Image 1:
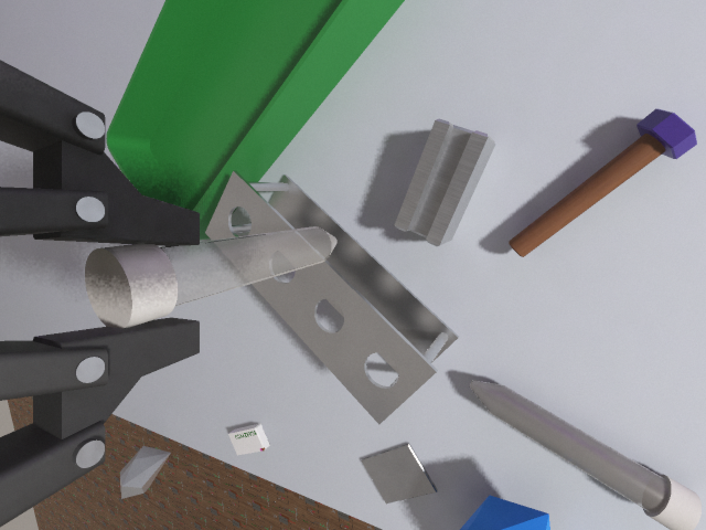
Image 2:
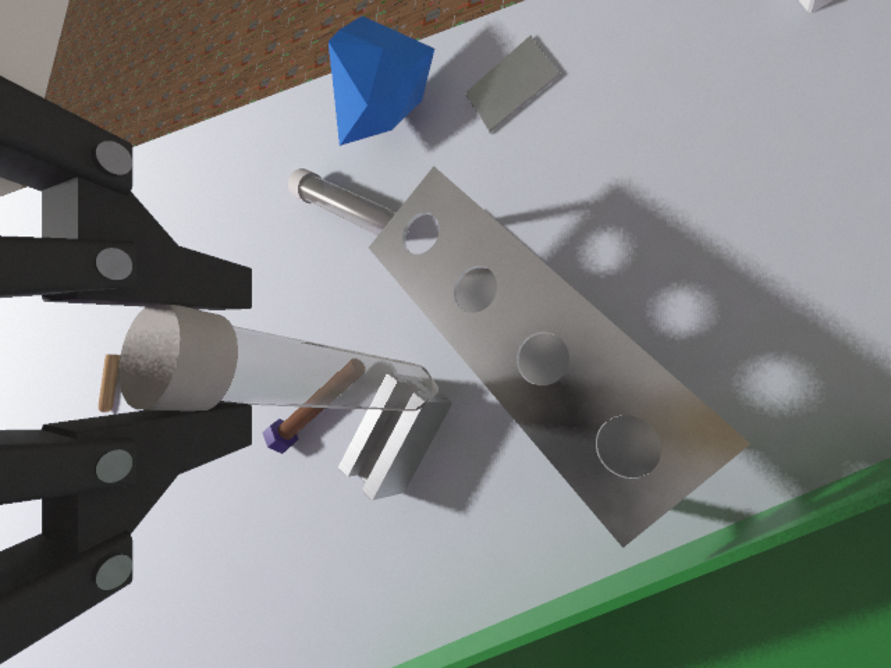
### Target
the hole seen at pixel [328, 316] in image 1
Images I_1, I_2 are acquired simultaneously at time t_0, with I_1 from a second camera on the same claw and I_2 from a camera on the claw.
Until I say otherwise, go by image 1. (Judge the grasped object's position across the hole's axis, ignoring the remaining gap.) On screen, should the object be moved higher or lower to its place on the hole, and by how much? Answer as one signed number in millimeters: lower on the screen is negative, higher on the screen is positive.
-31.2 mm
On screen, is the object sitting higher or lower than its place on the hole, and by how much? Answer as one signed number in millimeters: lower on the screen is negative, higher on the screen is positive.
+31.2 mm
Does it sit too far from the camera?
No.
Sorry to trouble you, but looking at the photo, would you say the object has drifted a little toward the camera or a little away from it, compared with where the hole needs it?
toward
